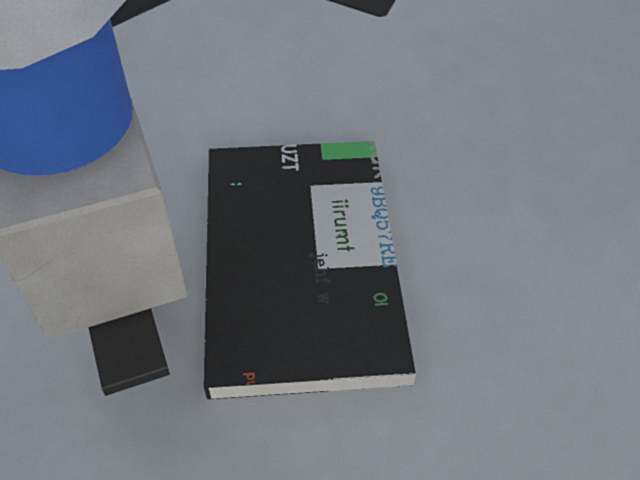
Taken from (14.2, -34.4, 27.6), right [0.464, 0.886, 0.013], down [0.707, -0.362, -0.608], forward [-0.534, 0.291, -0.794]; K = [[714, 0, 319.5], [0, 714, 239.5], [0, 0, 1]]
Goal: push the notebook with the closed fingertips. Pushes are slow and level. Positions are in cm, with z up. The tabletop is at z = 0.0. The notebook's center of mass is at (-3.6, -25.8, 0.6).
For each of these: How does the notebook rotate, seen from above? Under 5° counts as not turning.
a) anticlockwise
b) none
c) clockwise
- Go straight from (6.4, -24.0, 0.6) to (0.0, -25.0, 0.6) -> b
